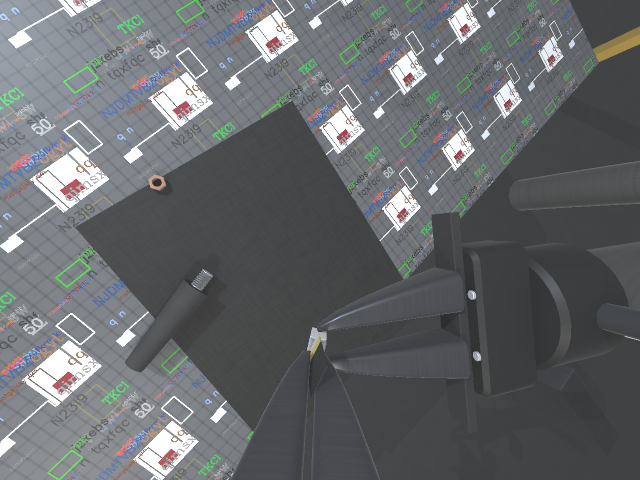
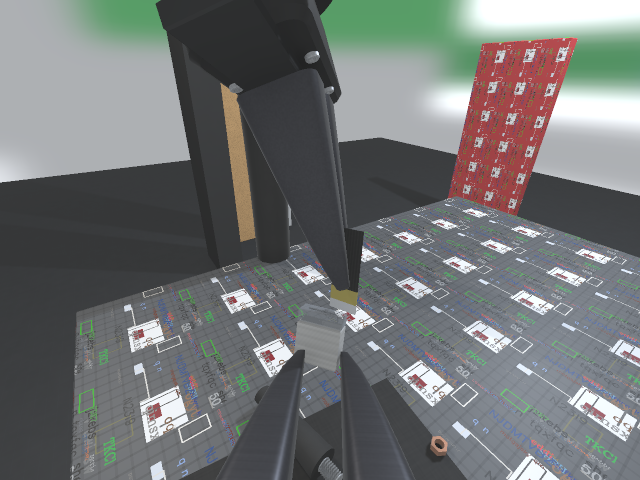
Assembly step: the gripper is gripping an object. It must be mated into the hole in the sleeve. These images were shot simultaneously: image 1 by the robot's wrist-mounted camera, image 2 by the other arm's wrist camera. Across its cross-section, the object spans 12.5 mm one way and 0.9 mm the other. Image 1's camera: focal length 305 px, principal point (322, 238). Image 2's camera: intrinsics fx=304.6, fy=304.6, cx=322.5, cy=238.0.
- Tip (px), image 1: (313, 346)
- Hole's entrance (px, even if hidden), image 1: (313, 362)
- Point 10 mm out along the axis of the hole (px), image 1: (312, 370)
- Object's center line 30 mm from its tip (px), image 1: (318, 375)
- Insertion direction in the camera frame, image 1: [0.01, 0.03, 1.00]
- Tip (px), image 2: (342, 309)
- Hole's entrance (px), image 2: (323, 311)
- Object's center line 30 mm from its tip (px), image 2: (348, 242)
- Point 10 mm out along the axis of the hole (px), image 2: (325, 288)
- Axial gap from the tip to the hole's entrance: 1.8 mm
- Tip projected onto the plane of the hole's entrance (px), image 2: (341, 313)
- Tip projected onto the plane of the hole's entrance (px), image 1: (313, 344)
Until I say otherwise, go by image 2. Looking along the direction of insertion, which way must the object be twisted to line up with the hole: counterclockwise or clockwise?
counterclockwise
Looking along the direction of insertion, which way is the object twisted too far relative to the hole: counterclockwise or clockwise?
clockwise
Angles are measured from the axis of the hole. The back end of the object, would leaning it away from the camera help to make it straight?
Yes
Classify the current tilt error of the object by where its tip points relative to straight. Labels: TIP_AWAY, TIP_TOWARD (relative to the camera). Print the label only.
TIP_AWAY
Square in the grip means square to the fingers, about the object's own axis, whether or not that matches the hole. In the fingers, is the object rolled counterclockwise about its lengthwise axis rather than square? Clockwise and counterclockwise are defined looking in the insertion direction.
No
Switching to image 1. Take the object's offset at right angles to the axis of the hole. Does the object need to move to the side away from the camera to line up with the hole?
Yes
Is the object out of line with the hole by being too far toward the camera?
Yes
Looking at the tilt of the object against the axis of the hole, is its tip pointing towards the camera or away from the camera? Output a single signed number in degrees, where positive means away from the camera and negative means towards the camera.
-1
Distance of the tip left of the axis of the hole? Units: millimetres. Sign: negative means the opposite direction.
1.2
